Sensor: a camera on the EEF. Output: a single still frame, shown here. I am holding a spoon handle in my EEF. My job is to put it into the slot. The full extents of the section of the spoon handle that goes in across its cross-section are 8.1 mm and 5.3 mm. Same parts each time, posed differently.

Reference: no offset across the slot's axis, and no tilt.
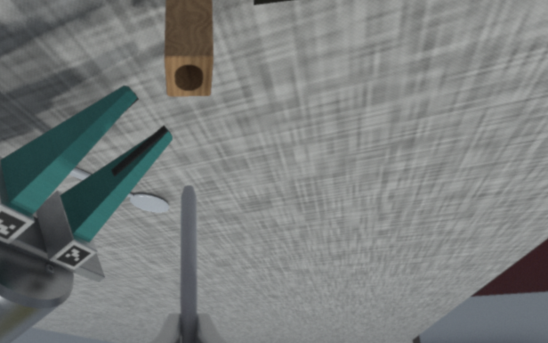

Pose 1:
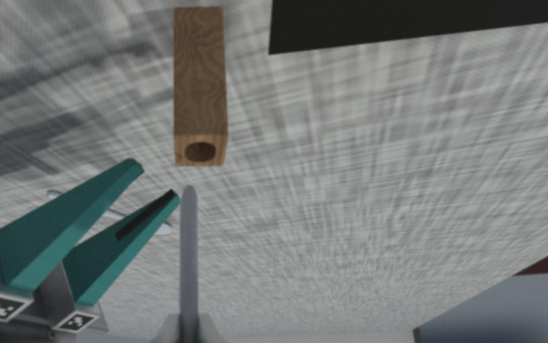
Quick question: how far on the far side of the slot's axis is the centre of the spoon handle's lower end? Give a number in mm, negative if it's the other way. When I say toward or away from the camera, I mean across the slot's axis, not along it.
2.9

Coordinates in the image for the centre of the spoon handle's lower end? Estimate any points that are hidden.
(188, 188)

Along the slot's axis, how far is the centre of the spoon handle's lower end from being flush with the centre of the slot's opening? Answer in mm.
12.0 mm

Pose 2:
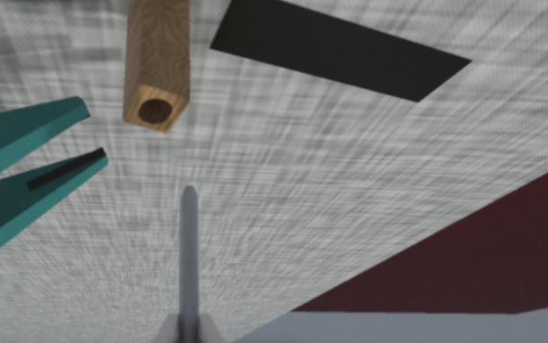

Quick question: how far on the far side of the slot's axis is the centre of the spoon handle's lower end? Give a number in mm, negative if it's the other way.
8.6

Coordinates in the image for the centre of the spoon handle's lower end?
(188, 188)

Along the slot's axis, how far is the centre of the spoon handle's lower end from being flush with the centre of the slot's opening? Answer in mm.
24.4 mm

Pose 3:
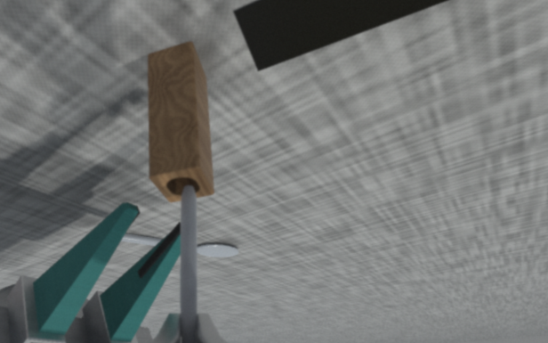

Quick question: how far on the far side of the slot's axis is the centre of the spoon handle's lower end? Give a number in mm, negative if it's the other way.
-0.5

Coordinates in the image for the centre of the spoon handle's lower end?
(188, 188)

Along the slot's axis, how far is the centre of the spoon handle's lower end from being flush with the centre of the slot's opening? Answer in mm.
1.1 mm

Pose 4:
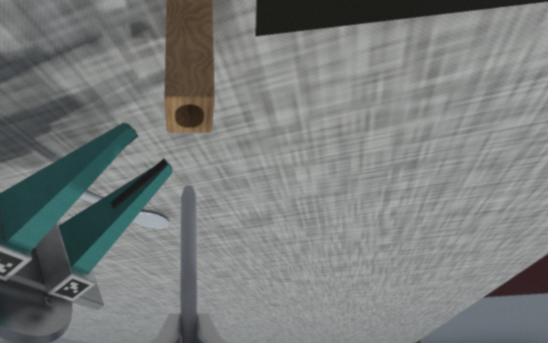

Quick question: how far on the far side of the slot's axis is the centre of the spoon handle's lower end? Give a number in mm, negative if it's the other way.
-1.8

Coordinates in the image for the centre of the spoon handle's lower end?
(188, 188)

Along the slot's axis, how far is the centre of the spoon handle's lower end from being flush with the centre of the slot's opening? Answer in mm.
30.7 mm

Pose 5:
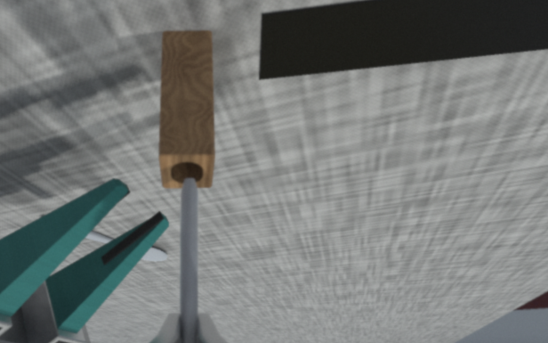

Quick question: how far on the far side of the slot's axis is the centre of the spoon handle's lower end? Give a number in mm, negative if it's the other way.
-3.6

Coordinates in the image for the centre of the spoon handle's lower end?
(189, 180)

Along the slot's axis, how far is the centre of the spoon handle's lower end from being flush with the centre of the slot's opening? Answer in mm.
4.9 mm

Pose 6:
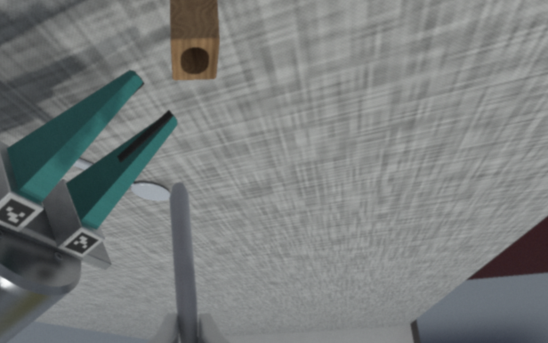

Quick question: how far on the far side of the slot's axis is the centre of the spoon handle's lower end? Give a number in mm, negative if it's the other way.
-3.2

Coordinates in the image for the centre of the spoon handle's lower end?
(178, 185)

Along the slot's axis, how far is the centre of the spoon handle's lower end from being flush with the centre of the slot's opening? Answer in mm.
53.4 mm

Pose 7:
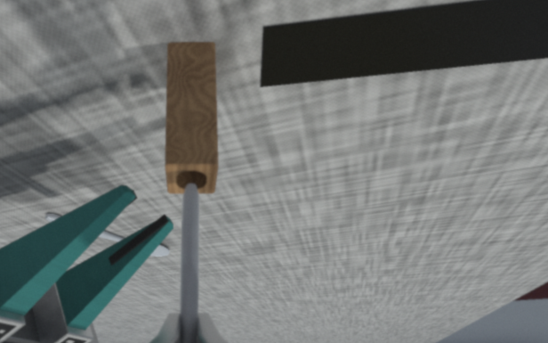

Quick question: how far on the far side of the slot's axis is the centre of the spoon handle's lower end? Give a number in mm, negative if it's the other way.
-3.8

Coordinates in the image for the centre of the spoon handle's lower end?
(190, 186)

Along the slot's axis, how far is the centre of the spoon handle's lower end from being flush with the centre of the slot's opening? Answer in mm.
4.4 mm
